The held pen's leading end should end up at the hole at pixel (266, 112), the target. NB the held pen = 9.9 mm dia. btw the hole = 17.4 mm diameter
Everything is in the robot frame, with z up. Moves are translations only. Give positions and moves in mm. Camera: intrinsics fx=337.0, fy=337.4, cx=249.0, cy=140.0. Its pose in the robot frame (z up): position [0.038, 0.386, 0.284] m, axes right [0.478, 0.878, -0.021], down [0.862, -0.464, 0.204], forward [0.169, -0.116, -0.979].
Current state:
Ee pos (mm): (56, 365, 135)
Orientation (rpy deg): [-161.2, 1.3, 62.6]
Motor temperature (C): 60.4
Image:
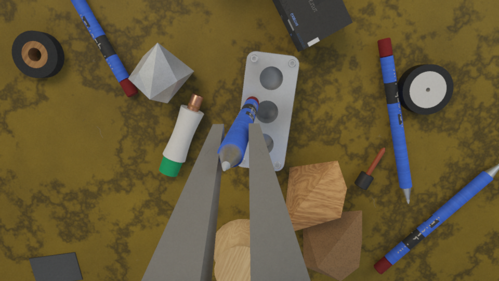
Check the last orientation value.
[-161.2, 1.3, 62.6]
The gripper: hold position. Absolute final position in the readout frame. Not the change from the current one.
(56, 365, 135)
